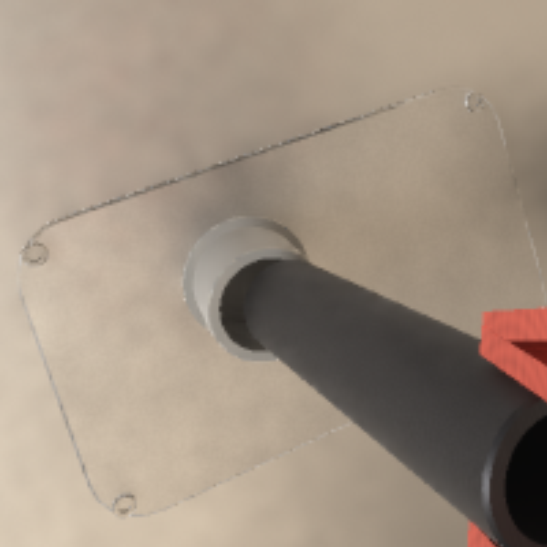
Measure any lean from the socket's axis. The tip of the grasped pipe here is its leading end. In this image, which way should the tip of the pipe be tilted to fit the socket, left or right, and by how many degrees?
Right, 3 degrees

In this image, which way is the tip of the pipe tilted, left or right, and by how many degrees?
Left, 3 degrees

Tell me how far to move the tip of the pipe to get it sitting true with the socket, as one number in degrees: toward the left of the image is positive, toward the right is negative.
-3°

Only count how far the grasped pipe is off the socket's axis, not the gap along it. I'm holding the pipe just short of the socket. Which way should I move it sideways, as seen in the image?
Left.

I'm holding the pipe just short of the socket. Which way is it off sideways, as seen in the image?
Right.

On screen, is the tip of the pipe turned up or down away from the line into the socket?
down
